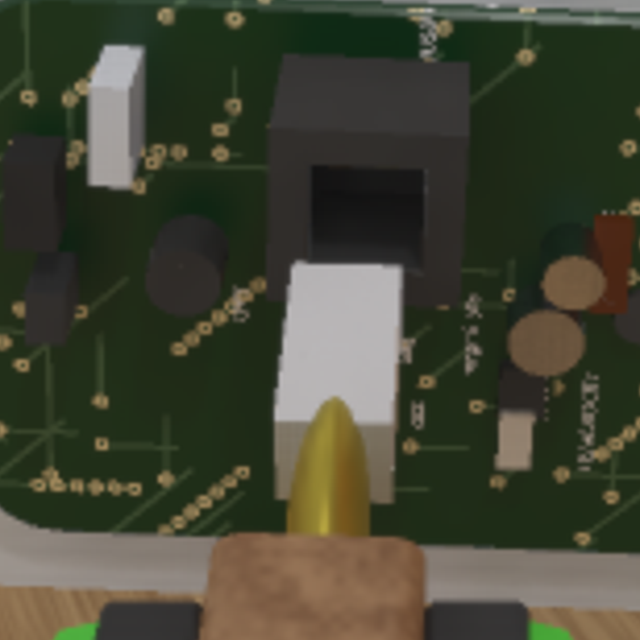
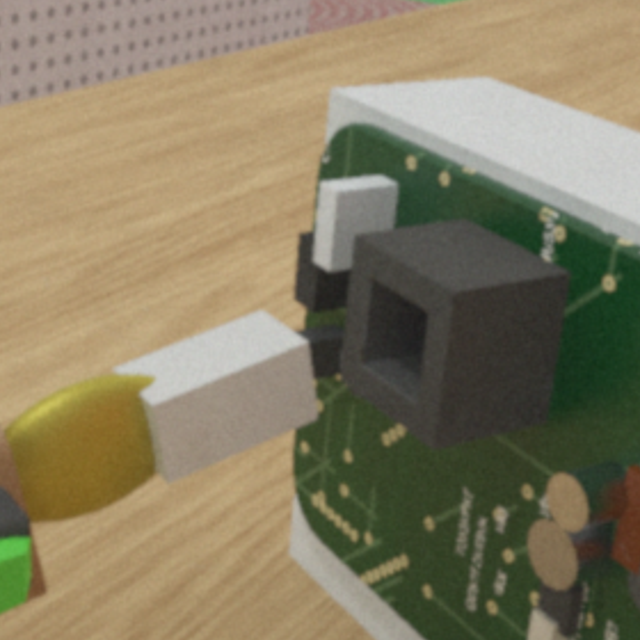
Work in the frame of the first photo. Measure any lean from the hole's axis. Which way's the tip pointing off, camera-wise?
Toward the camera.
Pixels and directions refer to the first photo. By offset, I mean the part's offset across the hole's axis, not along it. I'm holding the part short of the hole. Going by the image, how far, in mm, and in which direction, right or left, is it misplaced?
0.9 mm, left
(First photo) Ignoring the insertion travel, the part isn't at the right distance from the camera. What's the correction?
Bring it closer to the camera.
